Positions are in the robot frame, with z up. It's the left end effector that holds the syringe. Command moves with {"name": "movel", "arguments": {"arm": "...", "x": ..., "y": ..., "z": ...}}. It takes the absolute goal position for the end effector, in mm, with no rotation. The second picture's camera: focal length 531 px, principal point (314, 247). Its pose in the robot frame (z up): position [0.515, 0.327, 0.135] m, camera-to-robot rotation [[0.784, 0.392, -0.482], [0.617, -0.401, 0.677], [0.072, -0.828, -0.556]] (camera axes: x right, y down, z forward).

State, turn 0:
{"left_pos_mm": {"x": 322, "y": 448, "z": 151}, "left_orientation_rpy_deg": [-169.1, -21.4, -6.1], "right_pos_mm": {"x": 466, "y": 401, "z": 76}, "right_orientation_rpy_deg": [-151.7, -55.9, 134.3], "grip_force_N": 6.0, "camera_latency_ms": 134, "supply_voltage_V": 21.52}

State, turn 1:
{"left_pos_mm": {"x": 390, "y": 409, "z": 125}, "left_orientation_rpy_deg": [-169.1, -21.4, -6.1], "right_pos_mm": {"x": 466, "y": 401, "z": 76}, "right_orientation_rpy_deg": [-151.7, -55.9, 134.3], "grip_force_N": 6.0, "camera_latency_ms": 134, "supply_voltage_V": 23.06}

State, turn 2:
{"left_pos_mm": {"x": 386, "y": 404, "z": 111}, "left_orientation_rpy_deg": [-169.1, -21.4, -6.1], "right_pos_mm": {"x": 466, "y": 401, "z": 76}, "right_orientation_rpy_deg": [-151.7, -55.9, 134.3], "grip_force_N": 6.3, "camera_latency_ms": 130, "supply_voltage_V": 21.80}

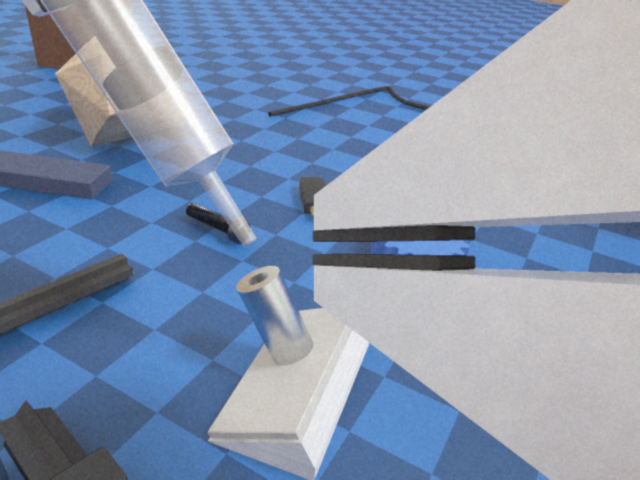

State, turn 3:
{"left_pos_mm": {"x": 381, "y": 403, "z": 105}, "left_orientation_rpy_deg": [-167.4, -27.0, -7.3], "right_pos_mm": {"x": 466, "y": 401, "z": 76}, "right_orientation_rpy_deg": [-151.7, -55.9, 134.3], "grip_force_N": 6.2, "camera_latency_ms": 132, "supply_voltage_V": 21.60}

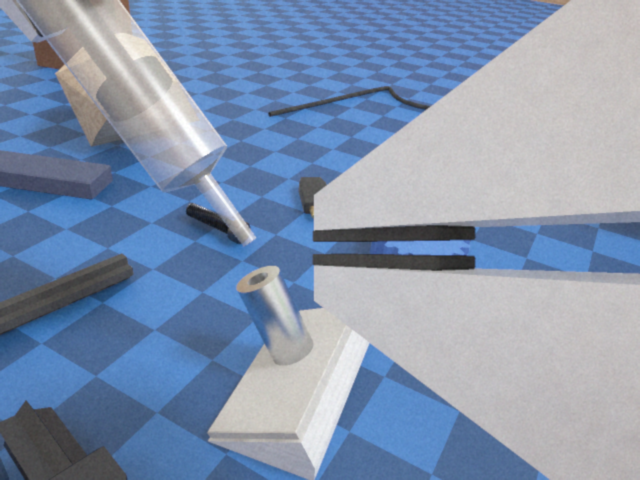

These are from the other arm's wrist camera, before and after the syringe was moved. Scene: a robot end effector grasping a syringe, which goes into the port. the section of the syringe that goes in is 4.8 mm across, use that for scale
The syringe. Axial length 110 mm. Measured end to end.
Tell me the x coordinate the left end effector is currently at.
381

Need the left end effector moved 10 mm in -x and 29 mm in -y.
{"name": "movel", "arguments": {"arm": "left", "x": 371, "y": 374, "z": 105}}
